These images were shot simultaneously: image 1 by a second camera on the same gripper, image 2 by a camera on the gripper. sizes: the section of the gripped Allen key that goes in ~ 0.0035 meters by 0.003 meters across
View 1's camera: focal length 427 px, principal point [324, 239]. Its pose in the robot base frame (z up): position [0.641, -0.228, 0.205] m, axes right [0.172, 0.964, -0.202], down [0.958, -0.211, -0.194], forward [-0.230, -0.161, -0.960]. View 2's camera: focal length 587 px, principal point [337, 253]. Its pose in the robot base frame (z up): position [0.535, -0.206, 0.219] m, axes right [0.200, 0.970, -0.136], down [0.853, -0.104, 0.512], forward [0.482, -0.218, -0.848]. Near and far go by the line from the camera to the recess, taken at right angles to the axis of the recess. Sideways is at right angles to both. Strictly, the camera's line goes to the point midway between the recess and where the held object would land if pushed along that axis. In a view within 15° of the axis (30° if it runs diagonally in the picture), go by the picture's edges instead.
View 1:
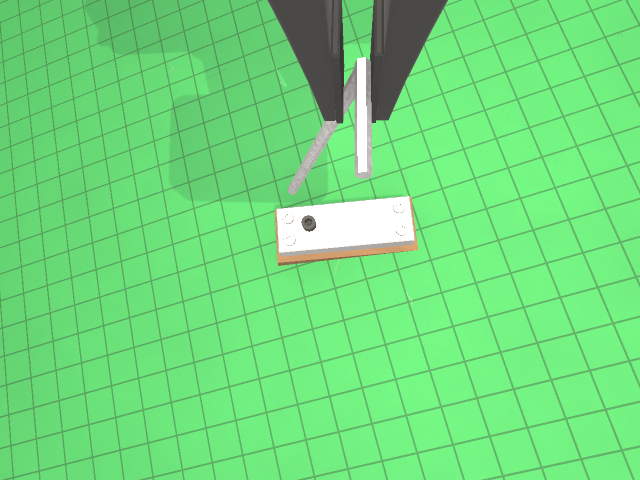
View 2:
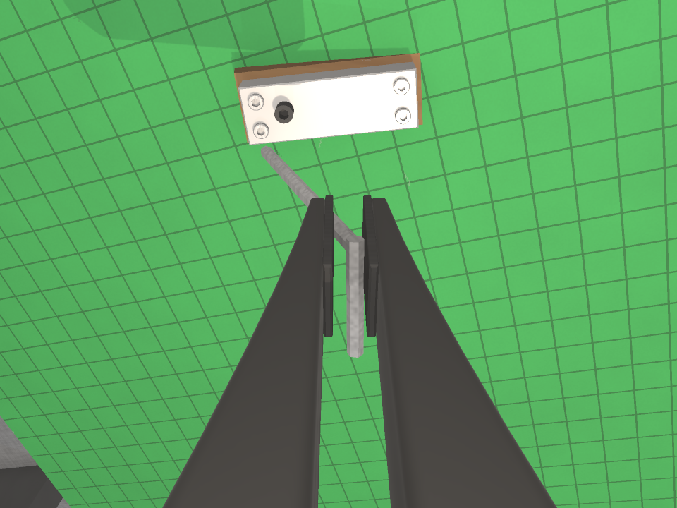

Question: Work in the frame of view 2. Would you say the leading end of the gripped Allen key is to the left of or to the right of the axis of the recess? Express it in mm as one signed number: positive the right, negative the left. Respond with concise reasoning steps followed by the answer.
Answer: Tip at [265, 151], recess at [283, 114]
Gap along the axis ≈ 40.0 mm
Pushed straight in, it lands at [278, 110]
Its miss has a component of 6.2 px to the left
Scale that way ≈ 2.91 px/mm
Offset = 6.2 / 2.91 = 2.1 mm
Answer: -2.1

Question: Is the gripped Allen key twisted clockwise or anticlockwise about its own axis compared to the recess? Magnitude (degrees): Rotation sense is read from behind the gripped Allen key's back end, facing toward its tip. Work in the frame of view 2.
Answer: 6° clockwise

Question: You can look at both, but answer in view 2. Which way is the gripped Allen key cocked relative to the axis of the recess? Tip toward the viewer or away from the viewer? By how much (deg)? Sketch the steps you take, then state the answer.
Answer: Tip at [265, 151]
50 mm back along its center line: [322, 211]
If it were straight, that would be at [240, 233]
The difference has a component of 36.9 px toward the viewer
At about 4.11 px/mm, that's 36.9 / 4.11 = 9.0 mm
Its back end leans asin(9.0 / 50) = 10° that way, so its tip points away from the viewer
Answer: 10° away

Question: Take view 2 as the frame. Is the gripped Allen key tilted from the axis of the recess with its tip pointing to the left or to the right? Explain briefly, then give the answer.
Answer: Tip at [265, 151]
50 mm back along its center line: [322, 211]
If it were straight, that would be at [240, 233]
The difference has a component of 71.7 px to the right
At about 4.65 px/mm, that's 71.7 / 4.65 = 15.4 mm
Its back end leans asin(15.4 / 50) = 18° that way, so its tip points to the left
Answer: left
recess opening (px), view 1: [308, 222]
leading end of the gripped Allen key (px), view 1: [291, 190]
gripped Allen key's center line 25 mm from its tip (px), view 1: [309, 160]
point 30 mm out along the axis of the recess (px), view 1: [300, 202]
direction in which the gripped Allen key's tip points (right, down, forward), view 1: [-0.29, 0.26, 0.92]
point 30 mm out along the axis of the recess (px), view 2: [275, 144]
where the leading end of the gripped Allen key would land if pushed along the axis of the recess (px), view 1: [304, 219]

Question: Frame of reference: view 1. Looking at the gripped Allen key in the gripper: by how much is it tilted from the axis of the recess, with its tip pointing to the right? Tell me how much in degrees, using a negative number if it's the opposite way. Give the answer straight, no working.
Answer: -20
